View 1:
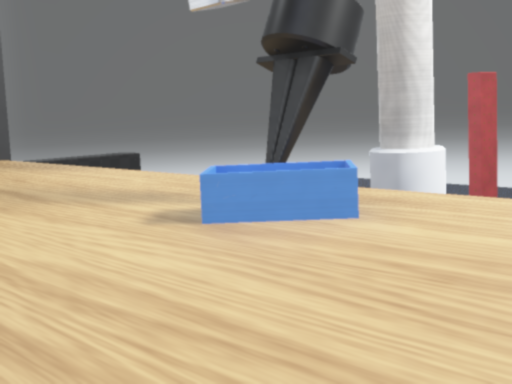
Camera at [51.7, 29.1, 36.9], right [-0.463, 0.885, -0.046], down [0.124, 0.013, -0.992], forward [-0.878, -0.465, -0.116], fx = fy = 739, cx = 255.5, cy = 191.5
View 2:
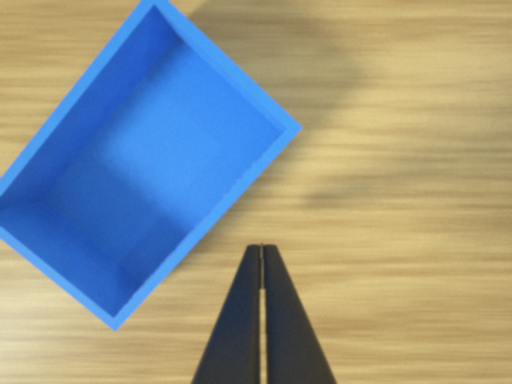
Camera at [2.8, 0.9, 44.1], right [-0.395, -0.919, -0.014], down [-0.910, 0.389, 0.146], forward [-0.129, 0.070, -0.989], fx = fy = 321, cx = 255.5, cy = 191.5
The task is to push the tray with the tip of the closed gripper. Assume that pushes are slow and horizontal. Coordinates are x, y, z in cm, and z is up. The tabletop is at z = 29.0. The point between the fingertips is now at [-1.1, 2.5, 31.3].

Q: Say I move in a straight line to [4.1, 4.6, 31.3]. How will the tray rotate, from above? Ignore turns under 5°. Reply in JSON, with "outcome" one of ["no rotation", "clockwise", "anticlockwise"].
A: {"outcome": "anticlockwise"}

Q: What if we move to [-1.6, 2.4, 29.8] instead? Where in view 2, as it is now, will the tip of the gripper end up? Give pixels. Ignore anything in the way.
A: [269, 246]
